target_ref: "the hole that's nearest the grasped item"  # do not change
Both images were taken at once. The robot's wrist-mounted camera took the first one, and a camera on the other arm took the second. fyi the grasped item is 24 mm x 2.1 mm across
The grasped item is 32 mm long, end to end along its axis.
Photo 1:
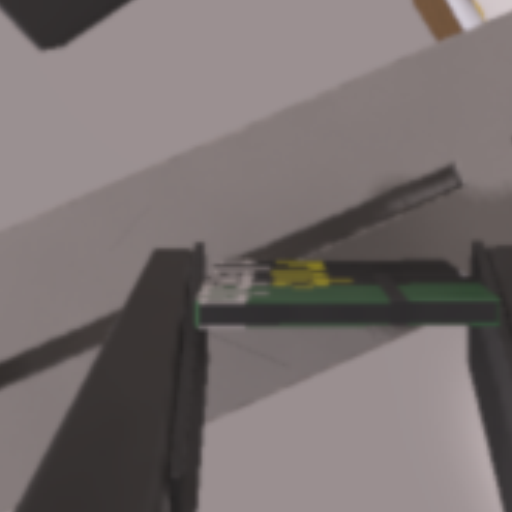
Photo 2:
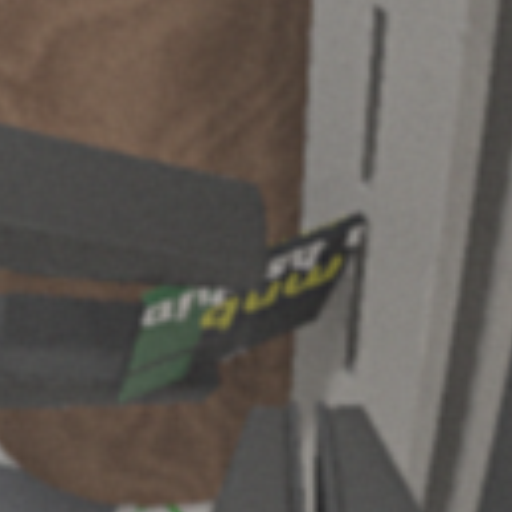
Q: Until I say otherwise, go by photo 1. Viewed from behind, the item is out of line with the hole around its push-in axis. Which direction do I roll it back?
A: Counterclockwise
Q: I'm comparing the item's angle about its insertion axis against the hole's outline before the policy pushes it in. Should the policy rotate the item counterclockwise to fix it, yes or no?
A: Yes.
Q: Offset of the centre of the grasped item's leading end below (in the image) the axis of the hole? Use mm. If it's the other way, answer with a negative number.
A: +5.0
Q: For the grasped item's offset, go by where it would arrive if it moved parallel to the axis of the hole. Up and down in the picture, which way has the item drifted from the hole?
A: Down
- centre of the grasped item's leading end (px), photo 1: (330, 270)
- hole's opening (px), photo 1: (354, 221)
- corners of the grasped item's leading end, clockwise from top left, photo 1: (215, 261), (444, 259), (445, 280), (215, 281)
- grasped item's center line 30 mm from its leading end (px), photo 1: (346, 309)
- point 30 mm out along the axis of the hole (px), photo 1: (377, 245)
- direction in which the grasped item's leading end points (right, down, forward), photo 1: [0.01, 0.16, 0.99]
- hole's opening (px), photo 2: (353, 307)
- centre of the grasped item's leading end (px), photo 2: (338, 268)
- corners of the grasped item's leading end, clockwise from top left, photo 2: (362, 210), (371, 222), (318, 320), (310, 308)
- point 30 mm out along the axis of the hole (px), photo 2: (160, 389)
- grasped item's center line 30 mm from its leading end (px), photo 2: (143, 346)
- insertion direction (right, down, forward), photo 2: [0.84, -0.26, 0.48]
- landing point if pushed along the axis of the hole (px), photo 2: (339, 268)
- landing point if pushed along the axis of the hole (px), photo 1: (330, 270)
